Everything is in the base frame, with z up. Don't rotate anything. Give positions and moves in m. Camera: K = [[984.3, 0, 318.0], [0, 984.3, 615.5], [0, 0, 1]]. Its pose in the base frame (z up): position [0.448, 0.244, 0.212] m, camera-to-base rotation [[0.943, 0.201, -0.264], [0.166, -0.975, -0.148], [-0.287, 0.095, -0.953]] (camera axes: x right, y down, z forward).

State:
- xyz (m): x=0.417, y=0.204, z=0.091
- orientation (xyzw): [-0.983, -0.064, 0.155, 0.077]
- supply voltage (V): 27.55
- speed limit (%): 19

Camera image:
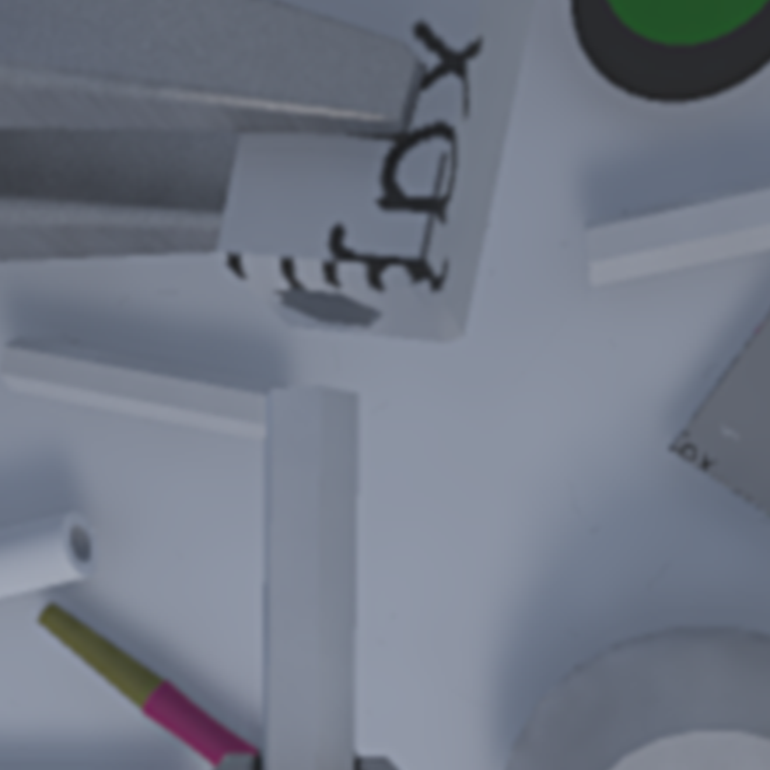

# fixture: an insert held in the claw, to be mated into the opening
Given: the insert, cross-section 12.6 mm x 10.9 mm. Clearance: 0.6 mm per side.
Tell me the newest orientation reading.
[-0.983, -0.064, 0.155, 0.077]
